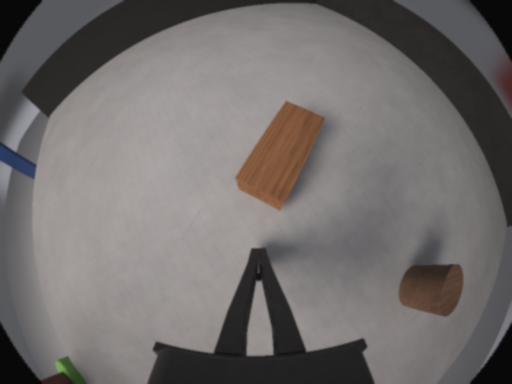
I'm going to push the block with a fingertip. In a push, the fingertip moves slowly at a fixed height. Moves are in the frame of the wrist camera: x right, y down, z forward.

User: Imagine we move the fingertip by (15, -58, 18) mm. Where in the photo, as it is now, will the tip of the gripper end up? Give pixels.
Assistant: (276, 184)

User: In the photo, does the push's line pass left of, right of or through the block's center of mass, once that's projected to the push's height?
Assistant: Through it

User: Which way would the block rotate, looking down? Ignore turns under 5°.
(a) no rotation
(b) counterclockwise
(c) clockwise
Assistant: a
